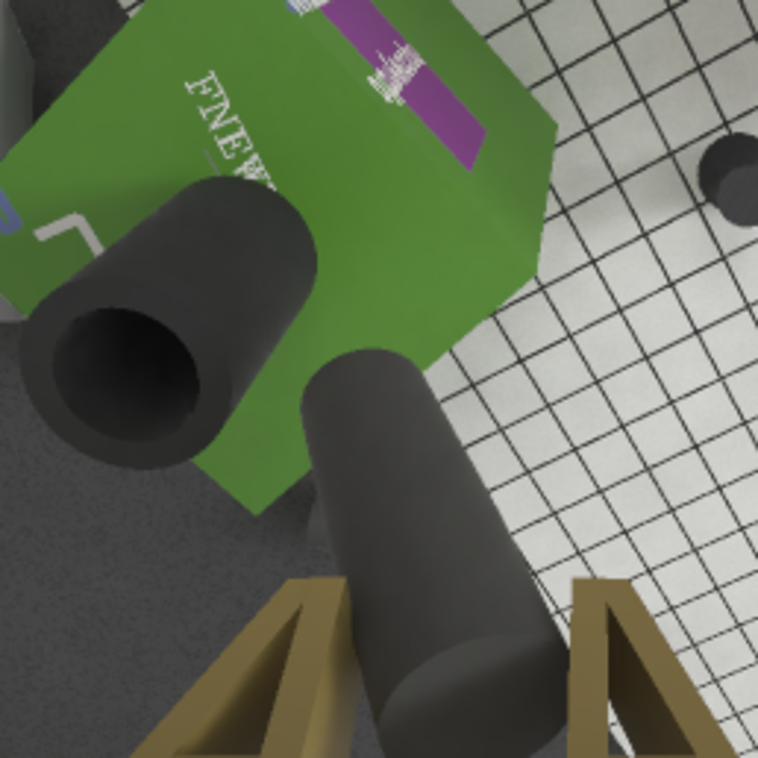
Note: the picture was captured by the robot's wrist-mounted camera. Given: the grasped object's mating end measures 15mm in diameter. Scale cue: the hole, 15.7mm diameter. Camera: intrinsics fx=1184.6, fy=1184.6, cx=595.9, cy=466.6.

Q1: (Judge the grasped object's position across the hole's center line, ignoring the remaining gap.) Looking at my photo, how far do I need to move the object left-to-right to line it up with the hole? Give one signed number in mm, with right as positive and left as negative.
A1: -27.5 mm
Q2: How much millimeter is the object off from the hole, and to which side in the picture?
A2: 27.5 mm to the right
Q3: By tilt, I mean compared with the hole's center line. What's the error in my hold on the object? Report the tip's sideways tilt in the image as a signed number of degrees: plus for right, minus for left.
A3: -21°
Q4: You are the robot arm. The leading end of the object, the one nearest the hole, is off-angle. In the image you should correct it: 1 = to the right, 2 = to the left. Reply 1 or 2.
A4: 1
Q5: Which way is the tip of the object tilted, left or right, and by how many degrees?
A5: Left, 21 degrees
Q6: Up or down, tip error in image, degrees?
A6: Up 11°
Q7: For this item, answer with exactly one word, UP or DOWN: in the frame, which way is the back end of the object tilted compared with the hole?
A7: DOWN
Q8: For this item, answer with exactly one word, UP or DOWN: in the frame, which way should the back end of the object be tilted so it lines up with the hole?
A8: UP
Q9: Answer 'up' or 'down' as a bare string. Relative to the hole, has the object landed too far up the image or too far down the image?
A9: up
